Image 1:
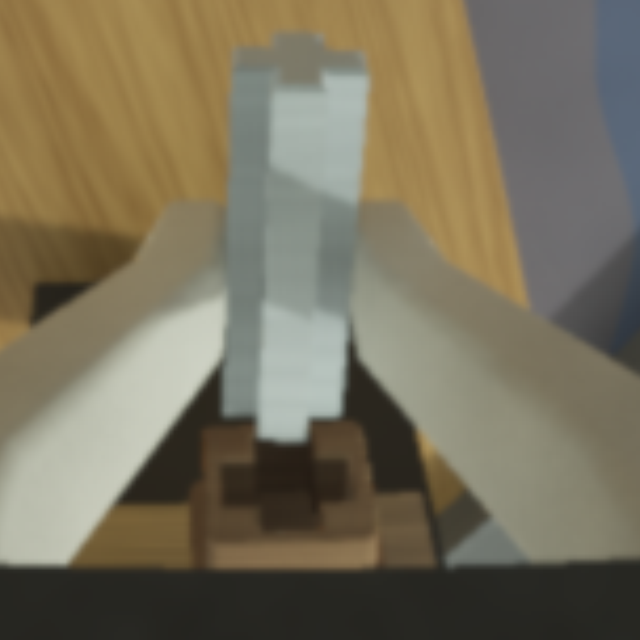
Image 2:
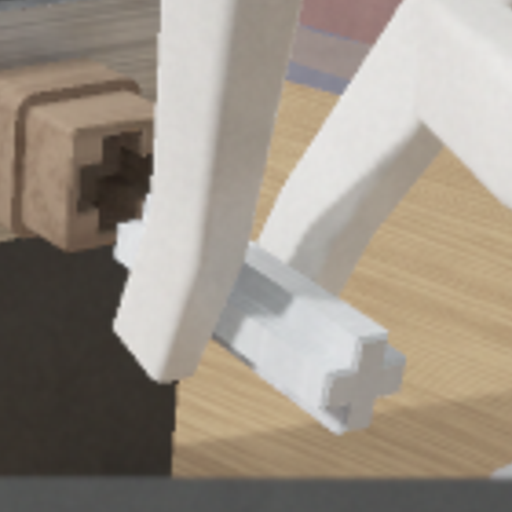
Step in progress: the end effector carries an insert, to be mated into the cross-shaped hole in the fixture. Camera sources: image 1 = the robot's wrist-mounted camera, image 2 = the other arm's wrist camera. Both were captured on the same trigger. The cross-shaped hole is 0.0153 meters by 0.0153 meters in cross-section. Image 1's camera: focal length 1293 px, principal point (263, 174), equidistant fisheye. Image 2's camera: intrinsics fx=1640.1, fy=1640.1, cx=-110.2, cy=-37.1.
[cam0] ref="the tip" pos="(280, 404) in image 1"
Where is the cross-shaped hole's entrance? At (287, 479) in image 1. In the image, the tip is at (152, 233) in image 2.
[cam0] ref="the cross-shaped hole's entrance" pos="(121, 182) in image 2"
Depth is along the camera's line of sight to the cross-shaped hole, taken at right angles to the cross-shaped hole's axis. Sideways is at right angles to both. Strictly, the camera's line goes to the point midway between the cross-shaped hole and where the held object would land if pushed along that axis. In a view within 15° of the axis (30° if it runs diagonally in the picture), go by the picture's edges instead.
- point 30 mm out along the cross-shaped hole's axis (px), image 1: (290, 280)
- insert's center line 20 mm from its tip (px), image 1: (288, 263)
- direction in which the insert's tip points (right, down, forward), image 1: [-0.03, 0.87, 0.50]
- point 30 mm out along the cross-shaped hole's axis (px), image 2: (258, 259)
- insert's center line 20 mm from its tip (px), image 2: (239, 295)
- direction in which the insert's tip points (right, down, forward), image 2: [-0.46, -0.28, 0.84]
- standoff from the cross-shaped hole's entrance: 7 mm
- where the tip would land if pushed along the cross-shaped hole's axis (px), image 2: (121, 215)
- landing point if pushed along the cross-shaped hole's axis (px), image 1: (280, 448)

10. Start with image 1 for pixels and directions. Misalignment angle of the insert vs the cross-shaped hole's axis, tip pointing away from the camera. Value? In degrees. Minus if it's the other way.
-3

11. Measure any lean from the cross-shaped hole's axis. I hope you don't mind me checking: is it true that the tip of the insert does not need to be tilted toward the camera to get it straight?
Yes

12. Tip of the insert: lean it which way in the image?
Right

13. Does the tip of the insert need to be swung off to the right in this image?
Yes.

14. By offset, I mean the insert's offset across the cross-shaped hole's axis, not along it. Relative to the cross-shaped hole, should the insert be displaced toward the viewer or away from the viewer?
Toward the viewer

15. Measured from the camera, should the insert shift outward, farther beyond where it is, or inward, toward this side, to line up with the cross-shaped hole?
Inward

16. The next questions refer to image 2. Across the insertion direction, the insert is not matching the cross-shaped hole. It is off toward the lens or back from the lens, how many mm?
Back from the lens, 3 mm.

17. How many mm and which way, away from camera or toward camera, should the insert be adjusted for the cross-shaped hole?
3 mm toward the camera.
